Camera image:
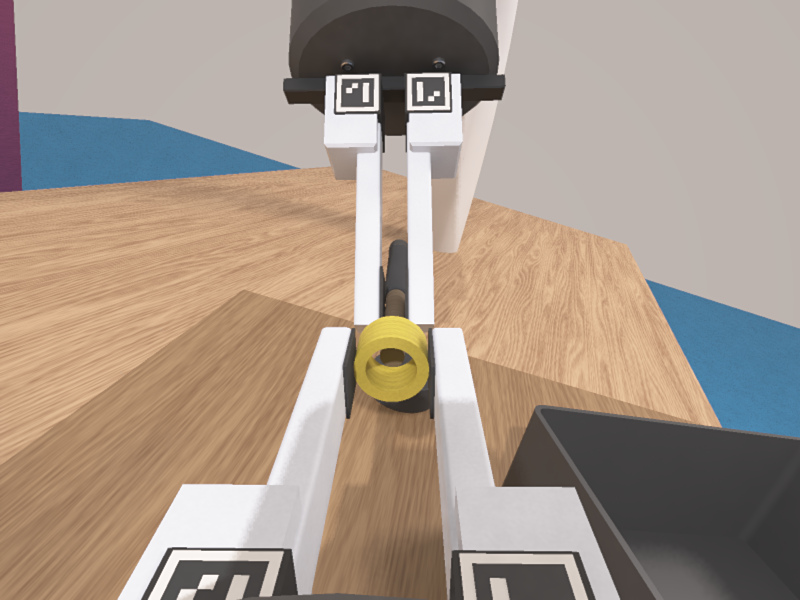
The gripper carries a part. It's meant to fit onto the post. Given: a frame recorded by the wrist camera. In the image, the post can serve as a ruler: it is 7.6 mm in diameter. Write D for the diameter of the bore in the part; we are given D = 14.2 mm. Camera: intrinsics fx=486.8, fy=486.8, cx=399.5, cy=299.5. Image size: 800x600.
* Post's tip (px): (392, 356)
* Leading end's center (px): (392, 346)
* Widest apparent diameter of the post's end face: 25 px
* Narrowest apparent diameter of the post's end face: 21 px
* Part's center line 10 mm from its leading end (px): (391, 364)
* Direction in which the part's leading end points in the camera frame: [0.02, -0.41, 0.91]
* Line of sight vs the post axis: 31°
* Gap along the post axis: 0.3 mm
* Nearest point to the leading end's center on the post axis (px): (392, 356)
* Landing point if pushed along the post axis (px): (392, 346)
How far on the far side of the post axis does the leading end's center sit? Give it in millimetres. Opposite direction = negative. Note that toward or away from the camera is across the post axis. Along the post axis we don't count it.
-3.5
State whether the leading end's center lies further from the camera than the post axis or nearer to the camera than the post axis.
Nearer
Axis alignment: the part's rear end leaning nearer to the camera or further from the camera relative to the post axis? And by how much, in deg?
0°
